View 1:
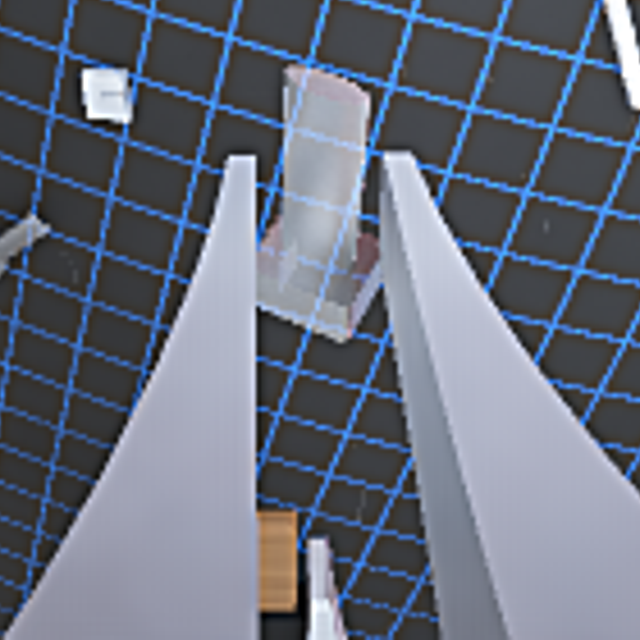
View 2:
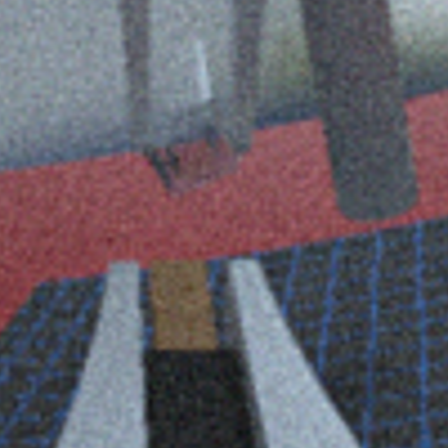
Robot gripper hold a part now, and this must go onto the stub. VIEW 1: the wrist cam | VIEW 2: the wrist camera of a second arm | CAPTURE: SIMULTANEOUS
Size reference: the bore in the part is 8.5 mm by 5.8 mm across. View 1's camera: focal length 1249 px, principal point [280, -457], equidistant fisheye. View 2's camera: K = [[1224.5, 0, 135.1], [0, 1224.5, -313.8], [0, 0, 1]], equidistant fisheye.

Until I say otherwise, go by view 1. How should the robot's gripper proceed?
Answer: Tilt the part's back end 11° away from the camera, pivoting on its leading end. Roll it 28° counterclockwise, as seen from its back end. Shift the part 5.6 mm left and 3.9 mm towards the camera. Then guide it straight on.

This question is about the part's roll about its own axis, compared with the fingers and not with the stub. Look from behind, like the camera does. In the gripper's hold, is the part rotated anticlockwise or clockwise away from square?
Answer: It's rotated clockwise by 28 degrees.

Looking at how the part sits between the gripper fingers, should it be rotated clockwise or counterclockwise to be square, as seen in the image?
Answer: Counterclockwise

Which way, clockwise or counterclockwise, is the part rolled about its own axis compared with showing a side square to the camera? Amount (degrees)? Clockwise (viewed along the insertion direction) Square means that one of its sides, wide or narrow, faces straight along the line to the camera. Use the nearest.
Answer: 24° clockwise
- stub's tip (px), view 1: [273, 518]
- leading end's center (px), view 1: [315, 291]
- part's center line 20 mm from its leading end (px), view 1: [320, 212]
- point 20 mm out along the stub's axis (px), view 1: [273, 452]
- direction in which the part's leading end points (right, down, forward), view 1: [-0.01, 0.91, 0.41]
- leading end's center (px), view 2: [193, 161]
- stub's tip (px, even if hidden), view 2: [176, 271]
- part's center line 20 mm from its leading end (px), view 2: [188, 109]
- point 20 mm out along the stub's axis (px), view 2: [171, 218]
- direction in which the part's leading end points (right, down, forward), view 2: [0.01, 0.19, -0.98]
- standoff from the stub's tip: 54.9 mm
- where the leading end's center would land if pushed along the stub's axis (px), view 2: [214, 292]
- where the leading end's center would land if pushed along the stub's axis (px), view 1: [308, 500]

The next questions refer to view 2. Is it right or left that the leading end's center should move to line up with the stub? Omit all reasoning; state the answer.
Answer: left
